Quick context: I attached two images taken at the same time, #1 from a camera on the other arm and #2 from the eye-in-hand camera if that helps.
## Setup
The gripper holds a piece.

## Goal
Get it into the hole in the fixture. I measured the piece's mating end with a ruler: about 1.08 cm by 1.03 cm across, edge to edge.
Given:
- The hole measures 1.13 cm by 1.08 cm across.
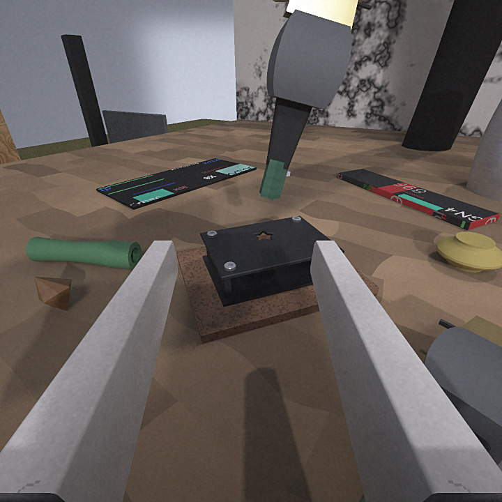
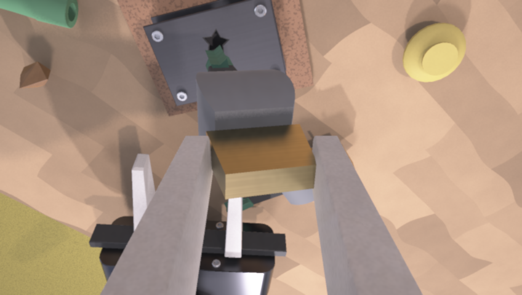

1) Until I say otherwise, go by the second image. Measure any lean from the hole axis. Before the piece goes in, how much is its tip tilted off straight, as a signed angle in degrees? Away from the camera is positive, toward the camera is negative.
+7°

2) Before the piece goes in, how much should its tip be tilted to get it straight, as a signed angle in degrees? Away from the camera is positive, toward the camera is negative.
-7°

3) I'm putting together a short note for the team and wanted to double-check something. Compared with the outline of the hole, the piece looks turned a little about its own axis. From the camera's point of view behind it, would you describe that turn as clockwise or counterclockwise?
Clockwise

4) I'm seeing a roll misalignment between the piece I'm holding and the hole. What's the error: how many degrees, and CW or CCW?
17° CW

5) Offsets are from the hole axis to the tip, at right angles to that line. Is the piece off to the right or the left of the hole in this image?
The right

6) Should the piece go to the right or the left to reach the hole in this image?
The left

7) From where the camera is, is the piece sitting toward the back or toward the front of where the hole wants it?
front

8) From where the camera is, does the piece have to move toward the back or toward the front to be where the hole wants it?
back

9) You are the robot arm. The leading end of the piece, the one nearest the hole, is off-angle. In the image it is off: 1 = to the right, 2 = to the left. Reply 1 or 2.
2

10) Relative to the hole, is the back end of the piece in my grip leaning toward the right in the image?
Yes

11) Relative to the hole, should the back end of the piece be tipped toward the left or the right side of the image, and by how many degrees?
Toward the left side, 13 degrees
